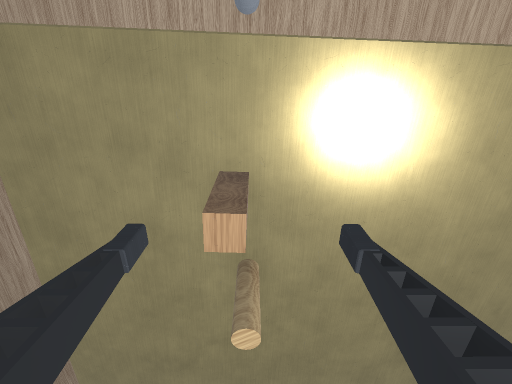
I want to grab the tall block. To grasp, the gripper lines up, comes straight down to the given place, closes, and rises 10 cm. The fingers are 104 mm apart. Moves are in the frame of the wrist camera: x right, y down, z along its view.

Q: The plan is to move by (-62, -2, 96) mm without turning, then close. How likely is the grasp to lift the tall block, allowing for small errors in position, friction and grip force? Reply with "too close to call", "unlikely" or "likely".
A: unlikely

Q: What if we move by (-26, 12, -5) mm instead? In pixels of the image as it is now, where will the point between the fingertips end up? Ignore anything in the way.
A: (193, 259)

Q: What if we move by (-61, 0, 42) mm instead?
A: (161, 224)
